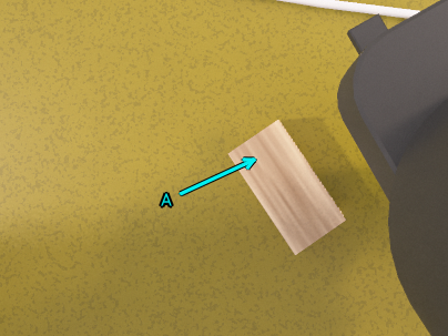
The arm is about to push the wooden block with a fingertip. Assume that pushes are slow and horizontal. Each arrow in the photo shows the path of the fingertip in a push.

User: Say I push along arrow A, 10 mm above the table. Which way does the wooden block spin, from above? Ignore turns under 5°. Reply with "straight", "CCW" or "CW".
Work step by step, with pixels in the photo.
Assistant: The push goes from (180, 193) to (253, 159).
In the photo, it goes mostly right.
The center of mass is at (287, 184).
The push's line passes above the center of mass.
Pushing right, above the center of mass, turns it clockwise.
Answer: CW
